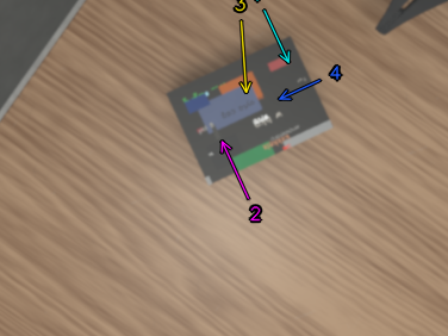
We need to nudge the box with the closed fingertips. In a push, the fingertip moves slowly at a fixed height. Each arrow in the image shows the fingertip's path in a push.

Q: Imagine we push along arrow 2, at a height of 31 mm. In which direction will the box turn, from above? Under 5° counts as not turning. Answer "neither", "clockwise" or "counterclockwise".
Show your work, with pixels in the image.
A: The push goes from (248, 198) to (222, 141).
In the image, it goes mostly up.
The center of mass is at (247, 111).
The push's line passes left of the center of mass.
Pushing up, left of the center of mass, turns it clockwise.
Answer: clockwise
